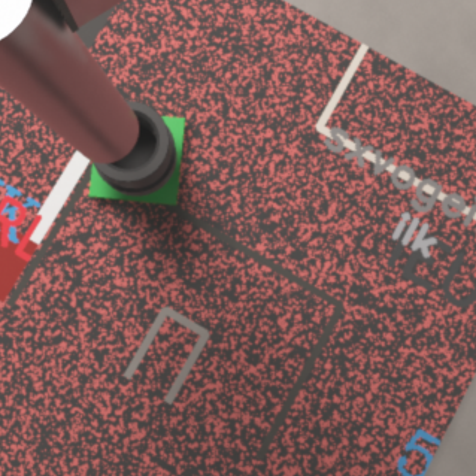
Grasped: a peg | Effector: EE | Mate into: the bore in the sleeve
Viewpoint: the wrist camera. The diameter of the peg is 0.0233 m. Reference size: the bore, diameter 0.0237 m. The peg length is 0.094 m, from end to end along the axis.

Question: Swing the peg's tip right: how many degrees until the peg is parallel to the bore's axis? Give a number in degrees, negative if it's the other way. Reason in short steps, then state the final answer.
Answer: Tip at [106, 131]
50 mm back along its center line: [55, 76]
If it were straight, that would be at [81, 96]
The difference has a component of 27.7 px left
At about 3.68 px/mm, that's 27.7 / 3.68 = 7.5 mm
Its tail end leans asin(7.5 / 50) = 9° that way, so its tip points right
Answer: -9
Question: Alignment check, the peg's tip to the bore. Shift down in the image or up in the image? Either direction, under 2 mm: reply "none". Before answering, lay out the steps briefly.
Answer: Tip at [106, 131], bore at [127, 140]
Gap along the axis ≈ 44.5 mm
Pushed straight in, it lands at [120, 150]
Its miss has a component of 10.3 px down in the image
Scale that way ≈ 2.37 px/mm
Offset = 10.3 / 2.37 = 4.3 mm
Answer: Up
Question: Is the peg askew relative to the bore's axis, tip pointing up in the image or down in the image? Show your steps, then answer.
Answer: Tip at [106, 131]
50 mm back along its center line: [55, 76]
If it were straight, that would be at [81, 96]
The difference has a component of 21.4 px up in the image
At about 3.59 px/mm, that's 21.4 / 3.59 = 6.0 mm
Its tail end leans asin(6.0 / 50) = 7° that way, so its tip points down in the image
Answer: Down
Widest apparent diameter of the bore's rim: 57 px
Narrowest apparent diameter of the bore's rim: 55 px
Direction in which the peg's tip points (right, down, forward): [0.15, 0.25, 0.96]
